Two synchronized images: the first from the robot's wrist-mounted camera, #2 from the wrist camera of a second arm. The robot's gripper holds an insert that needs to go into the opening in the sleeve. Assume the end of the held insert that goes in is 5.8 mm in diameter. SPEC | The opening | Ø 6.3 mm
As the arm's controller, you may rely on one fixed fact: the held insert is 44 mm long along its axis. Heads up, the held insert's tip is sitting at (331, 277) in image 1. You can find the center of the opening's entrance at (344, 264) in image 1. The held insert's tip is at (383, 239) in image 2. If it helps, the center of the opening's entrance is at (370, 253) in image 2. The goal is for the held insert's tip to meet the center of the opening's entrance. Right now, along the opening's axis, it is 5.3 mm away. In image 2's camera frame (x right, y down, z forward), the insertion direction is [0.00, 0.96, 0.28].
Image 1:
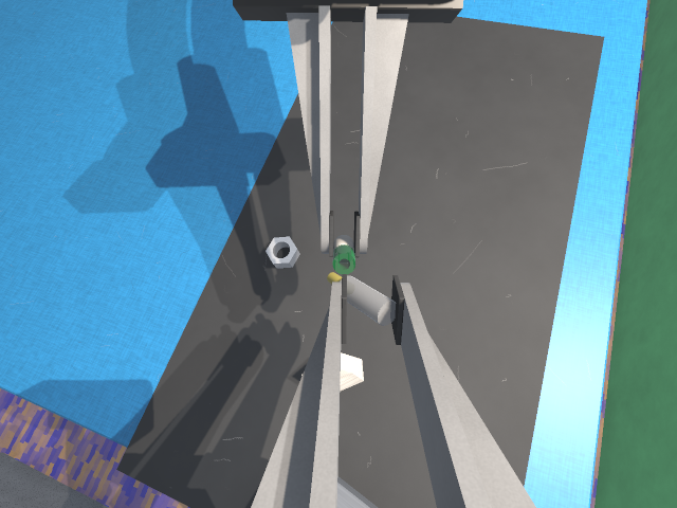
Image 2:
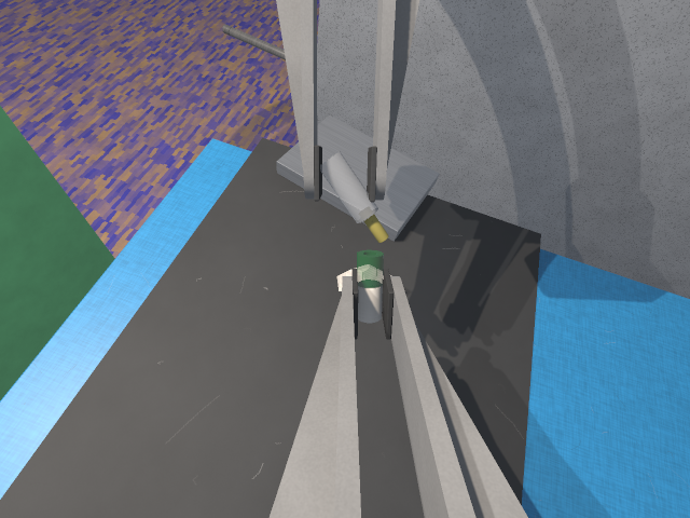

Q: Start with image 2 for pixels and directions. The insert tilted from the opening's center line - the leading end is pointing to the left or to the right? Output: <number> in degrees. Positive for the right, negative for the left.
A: 34.8
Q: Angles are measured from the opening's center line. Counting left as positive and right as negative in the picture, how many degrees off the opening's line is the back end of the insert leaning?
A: 34.8°
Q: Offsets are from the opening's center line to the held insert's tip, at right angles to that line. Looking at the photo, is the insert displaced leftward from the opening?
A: No
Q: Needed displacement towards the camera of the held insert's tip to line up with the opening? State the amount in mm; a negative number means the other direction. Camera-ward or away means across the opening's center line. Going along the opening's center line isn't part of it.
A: 5.7
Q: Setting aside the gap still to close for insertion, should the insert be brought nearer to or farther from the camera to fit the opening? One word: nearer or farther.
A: nearer
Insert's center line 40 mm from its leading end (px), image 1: (382, 309)
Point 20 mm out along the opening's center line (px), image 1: (344, 280)
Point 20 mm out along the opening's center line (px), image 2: (371, 209)
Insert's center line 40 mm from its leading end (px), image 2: (333, 166)
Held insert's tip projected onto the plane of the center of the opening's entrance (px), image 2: (383, 250)
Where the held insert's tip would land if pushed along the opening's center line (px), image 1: (331, 273)
